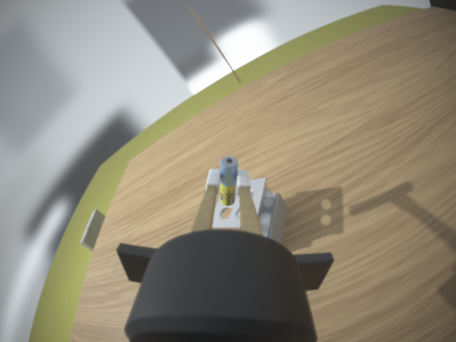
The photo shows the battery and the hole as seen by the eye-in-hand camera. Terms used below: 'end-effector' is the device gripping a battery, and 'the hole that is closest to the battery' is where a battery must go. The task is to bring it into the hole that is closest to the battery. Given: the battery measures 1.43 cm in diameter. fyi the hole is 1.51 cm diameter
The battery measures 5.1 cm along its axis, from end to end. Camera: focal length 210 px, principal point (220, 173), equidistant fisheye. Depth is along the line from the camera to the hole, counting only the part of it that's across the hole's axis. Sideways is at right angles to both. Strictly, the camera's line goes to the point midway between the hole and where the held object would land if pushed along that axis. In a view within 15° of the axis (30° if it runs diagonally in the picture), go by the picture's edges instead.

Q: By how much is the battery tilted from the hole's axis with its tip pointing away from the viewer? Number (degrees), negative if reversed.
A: 19
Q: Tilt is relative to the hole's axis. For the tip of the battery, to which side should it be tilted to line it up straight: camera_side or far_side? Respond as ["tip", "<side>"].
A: ["tip", "camera_side"]
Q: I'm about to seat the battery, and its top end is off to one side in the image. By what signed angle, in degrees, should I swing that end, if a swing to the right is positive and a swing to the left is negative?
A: -26°
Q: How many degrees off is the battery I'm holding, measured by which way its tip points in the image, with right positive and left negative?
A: -26°
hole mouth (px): (242, 211)
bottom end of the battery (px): (227, 200)
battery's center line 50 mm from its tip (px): (229, 161)
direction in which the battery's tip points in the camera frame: [0.00, 0.72, 0.69]
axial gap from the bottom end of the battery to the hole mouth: 25.0 mm
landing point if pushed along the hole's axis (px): (239, 213)
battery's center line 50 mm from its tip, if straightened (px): (197, 166)
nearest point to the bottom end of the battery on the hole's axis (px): (230, 198)
